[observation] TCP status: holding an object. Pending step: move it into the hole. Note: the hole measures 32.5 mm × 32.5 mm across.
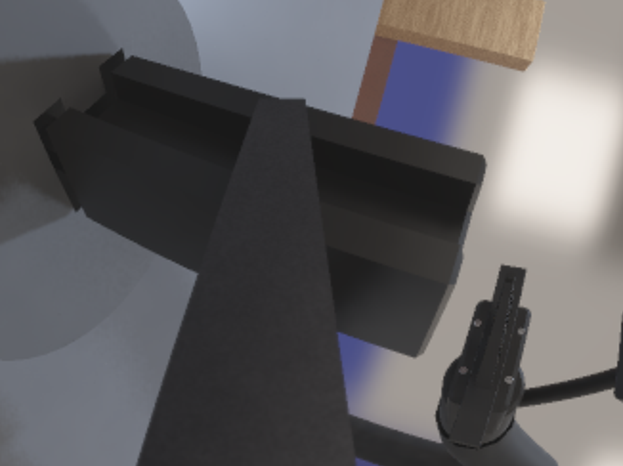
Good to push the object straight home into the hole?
Yes. It's lined up and straight, so guide it straight in.
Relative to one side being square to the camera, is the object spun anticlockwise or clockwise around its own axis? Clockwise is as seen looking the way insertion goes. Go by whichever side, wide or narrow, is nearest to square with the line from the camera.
clockwise
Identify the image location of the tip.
[103, 135]
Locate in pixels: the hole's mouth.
[96, 131]
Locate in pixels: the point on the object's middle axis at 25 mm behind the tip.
[179, 167]
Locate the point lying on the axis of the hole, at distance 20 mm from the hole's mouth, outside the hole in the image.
[154, 156]
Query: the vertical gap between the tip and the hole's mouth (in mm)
2.4
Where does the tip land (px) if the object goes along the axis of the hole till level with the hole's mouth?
[97, 133]
